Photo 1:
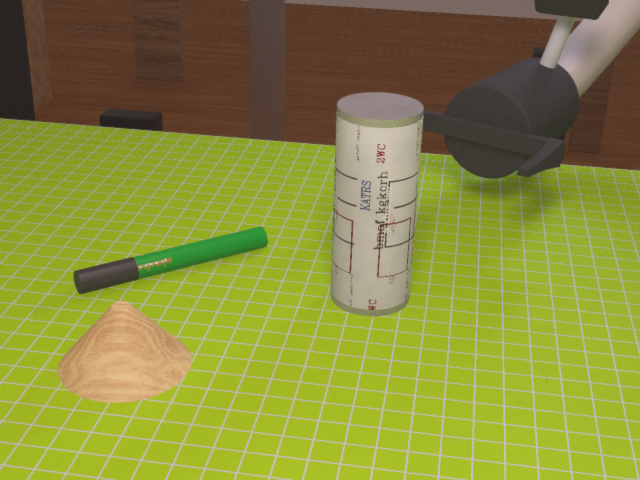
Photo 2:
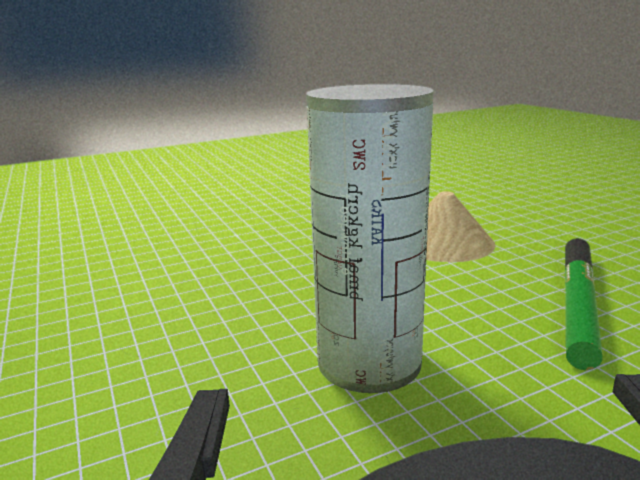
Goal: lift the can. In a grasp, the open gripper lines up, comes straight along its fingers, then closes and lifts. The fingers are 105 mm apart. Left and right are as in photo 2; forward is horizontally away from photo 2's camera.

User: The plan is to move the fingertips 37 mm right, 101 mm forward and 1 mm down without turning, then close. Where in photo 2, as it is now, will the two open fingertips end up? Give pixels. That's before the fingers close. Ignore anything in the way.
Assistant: [346, 251] and [580, 242]

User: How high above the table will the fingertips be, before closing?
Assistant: 66 mm

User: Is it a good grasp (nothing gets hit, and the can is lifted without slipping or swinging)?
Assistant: No
